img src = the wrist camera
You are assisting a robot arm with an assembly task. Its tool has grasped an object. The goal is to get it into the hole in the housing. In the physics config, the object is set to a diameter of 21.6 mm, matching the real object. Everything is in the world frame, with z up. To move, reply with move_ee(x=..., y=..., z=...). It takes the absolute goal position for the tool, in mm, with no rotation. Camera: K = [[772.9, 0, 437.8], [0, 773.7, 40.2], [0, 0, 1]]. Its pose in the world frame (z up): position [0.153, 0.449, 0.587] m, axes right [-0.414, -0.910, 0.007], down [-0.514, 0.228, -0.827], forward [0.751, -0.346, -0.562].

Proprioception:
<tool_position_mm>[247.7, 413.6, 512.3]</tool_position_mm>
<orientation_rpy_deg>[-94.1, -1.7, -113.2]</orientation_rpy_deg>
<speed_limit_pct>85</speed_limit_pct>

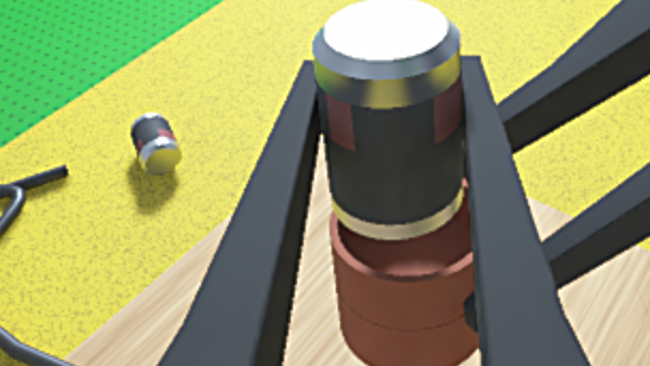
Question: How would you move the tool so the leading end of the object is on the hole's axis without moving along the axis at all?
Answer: move_ee(x=251.4, y=409.9, z=512.0)
